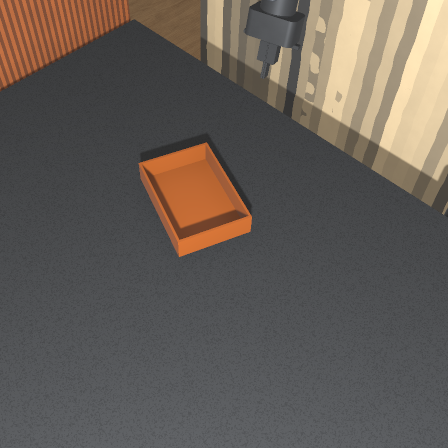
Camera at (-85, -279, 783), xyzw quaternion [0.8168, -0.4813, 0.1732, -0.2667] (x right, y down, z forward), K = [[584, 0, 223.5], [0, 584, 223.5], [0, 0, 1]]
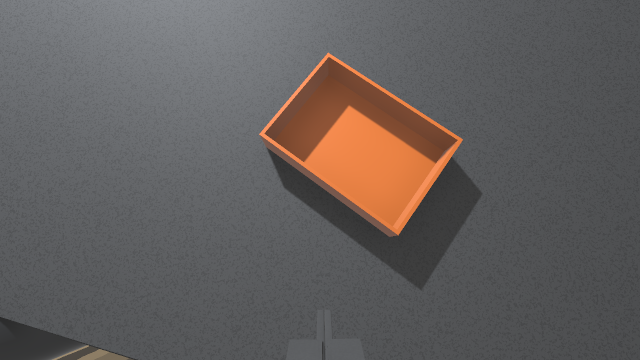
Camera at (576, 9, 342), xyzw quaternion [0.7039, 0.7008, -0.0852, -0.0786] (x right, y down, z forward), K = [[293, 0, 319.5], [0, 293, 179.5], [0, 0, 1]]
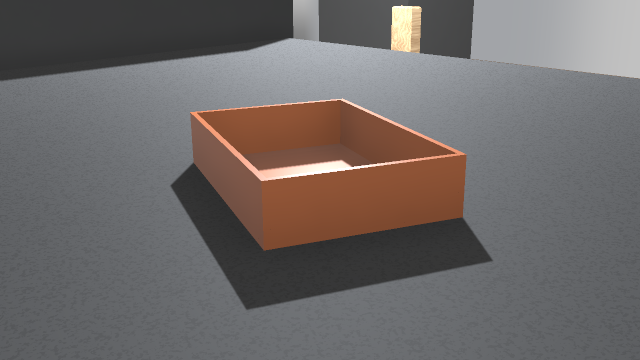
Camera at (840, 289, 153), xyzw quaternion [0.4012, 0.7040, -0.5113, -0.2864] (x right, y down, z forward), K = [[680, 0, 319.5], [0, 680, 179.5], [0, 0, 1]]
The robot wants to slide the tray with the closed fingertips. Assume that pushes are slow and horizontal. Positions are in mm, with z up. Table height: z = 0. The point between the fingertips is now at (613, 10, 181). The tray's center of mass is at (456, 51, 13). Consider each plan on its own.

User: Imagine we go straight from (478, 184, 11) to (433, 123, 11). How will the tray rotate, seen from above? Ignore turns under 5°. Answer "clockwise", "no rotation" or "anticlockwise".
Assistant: anticlockwise

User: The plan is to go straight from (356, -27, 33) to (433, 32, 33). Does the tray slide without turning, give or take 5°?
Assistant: Yes.

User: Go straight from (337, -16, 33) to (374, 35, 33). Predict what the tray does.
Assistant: It slides, and turns clockwise by about 10° (seen from above).
